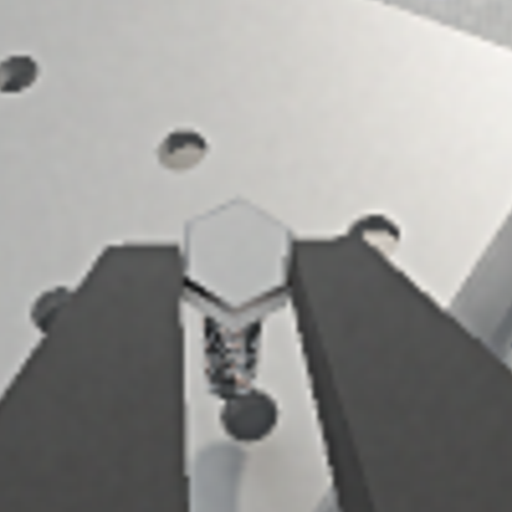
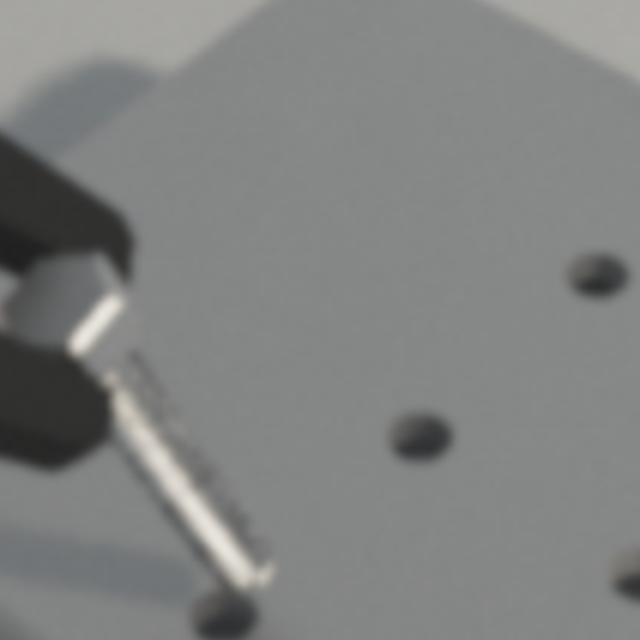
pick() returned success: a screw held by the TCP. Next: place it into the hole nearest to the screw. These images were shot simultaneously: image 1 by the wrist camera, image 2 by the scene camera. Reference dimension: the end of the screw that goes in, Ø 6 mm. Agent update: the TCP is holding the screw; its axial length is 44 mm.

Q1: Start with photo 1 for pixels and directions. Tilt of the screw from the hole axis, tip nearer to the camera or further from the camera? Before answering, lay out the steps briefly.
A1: Tip at (229, 375)
30 mm back along its center line: (234, 300)
If it were straight, that would be at (176, 227)
The difference has a component of 78.8 px nearer to the camera
At about 8.82 px/mm, that's 78.8 / 8.82 = 8.9 mm
Its top leans asin(8.9 / 30) = 17° that way, so its tip points further from the camera
=> further
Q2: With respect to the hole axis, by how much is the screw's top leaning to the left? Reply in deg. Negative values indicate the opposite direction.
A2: -5
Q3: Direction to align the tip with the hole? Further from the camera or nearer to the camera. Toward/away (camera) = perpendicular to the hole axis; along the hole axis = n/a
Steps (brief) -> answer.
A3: Photo 1: tip at (229, 375), hole at (249, 415)
Photo 2: tip at (243, 567), hole at (223, 616)
Let g be the gap along the axis, d the offset away from photo 1's camera, and s the offset to the right in photo 1
s ≈ -0.6 mm
In photo 1 it looks 4.8 mm out along the axis: 0.47 g + 0.88 d = 4.8
In photo 2 it looks 4.2 mm out along the axis: 0.61 g + 0.06 d - 0.79 s = 4.2
Solving: g = 5.9 mm, d = 2.3 mm
=> nearer
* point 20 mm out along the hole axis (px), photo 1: (218, 327)
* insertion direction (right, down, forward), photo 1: [0.21, 0.59, 0.78]
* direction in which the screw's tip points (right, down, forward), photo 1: [0.04, 0.37, 0.93]
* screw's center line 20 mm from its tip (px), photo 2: (165, 455)
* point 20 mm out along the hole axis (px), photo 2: (209, 475)
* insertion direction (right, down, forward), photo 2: [0.04, 0.68, 0.74]
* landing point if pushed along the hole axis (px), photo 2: (247, 606)
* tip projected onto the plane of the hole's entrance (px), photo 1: (238, 400)
